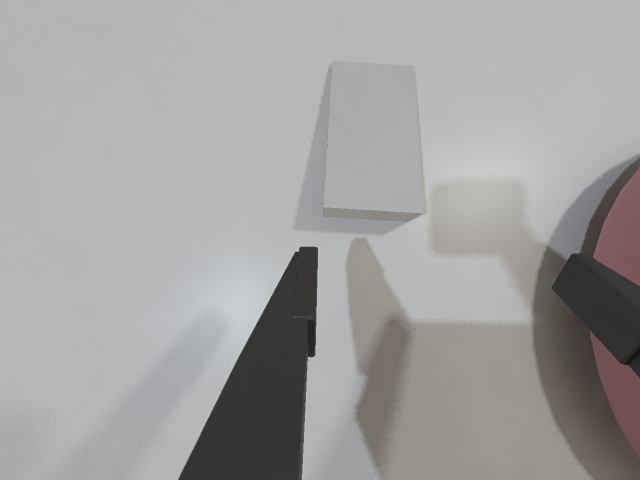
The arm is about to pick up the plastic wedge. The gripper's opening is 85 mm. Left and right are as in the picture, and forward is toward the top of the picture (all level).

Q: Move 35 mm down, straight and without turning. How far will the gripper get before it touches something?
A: All the way

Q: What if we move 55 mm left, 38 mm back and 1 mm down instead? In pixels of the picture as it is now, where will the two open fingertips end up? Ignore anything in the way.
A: [154, 378] and [406, 384]

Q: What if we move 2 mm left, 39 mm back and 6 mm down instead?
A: [312, 374] and [549, 380]

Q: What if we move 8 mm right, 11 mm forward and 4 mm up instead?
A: [341, 232] and [590, 238]

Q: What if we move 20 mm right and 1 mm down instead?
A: [373, 265] and [611, 271]

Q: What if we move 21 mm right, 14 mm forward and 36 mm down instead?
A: [361, 236] and [540, 241]

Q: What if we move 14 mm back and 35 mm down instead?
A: [317, 297] and [501, 301]

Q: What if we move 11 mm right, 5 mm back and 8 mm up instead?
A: [352, 278] and [613, 285]

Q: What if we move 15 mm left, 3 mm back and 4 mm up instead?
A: [273, 274] and [526, 281]
